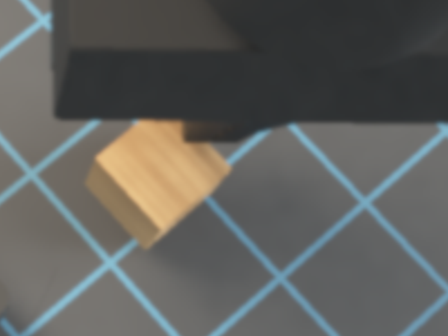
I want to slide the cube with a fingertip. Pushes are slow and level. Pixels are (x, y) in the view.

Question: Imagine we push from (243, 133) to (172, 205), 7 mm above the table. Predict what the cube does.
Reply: It slides, and turns clockwise by about 40° (seen from above).
